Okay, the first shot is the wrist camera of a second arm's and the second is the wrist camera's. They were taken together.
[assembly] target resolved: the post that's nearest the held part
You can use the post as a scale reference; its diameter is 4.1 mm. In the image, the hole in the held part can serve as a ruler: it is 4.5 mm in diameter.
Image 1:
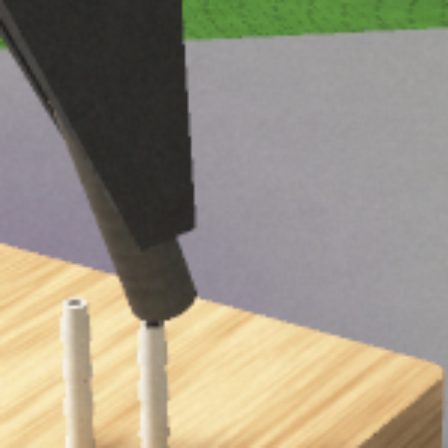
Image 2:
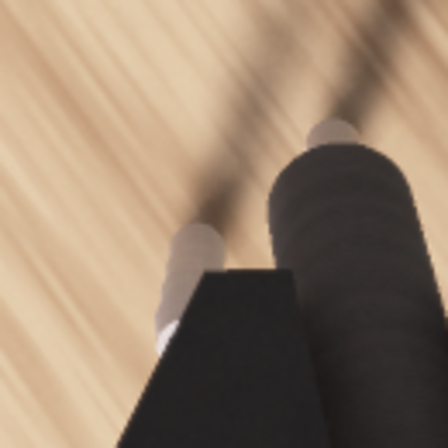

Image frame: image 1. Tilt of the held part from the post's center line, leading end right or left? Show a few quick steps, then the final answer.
Leading end at (164, 302)
10 mm back along its center line: (142, 243)
If it were straight, that would be at (163, 233)
The difference has a component of 21.1 px left
At about 7.95 px/mm, that's 21.1 / 7.95 = 2.7 mm
Its back end leans asin(2.7 / 10) = 16° that way, so its leading end points right
So: Right
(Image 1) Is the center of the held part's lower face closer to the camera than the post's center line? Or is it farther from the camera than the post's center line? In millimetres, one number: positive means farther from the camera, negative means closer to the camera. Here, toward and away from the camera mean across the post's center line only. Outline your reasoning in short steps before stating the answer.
Image 1: leading end at (164, 302), post at (152, 324)
Image 2: leading end at (339, 206), post at (341, 226)
Let g be the gap along the axis, d the offset away from image 1's camera, and s the offset to the right in image 1
s ≈ 1.6 mm
In image 1 it looks 3.0 mm out along the axis: 0.9 g + 0.44 d = 3.0
In image 2 it looks 0.0 mm across the axis (right is positive): -0.92 d + 0.4 s = 0.0
Solving: g = 3.0 mm, d = 0.7 mm
So: +0.7
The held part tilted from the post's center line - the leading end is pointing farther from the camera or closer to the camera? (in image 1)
Farther
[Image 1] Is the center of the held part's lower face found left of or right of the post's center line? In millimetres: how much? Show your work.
Leading end at (164, 302), post at (152, 324)
Gap along the axis ≈ 2.9 mm
Pushed straight on, it lands at (165, 322)
Its miss has a component of 12.8 px right
Scale that way ≈ 7.76 px/mm
Offset = 12.8 / 7.76 = 1.6 mm
So: 1.6 mm right
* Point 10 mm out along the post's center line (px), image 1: (150, 256)
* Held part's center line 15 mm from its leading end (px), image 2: (373, 360)
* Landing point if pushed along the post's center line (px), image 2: (338, 195)
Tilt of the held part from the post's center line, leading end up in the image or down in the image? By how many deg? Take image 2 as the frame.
18 degrees up
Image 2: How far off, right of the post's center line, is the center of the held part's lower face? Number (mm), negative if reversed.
-0.2
